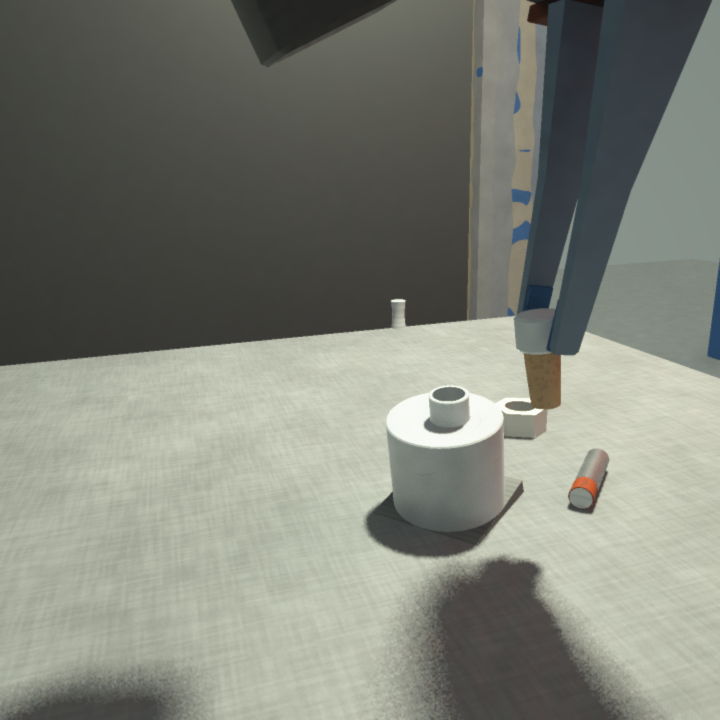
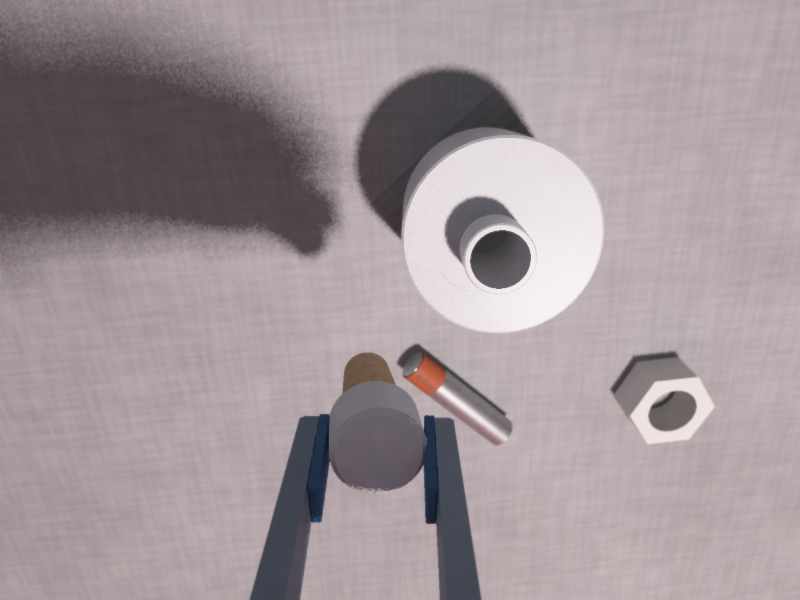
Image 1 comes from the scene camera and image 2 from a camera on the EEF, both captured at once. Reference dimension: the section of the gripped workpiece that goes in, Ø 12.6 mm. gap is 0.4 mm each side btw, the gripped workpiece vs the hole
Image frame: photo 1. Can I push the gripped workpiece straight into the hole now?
Not yet. Tilt the gripped workpiece's tail end 4 deg right and 7 deg closer to the camera, pivoting on its tip. Move the gripped workpiece 36.4 mm left and 16.2 mm farther from the camera. Then guide it straight in.
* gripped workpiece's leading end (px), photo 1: (545, 404)
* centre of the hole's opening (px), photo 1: (448, 394)
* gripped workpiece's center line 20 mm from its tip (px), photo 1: (541, 352)
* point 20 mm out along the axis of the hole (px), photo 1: (445, 348)
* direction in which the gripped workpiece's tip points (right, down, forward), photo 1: [0.15, 0.95, 0.27]
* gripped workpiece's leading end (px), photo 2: (366, 373)
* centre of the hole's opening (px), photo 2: (500, 259)
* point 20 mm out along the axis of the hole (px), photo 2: (515, 286)
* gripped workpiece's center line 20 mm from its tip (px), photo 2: (373, 415)
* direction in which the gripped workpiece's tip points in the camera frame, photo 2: [-0.12, -0.31, 0.94]
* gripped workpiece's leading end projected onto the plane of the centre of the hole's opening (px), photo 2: (367, 367)
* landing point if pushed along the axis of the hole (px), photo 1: (545, 412)
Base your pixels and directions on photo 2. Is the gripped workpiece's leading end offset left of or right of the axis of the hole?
left
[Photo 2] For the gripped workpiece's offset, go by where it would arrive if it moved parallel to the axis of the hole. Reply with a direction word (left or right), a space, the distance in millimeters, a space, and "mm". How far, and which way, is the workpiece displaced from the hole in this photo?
left 32.7 mm
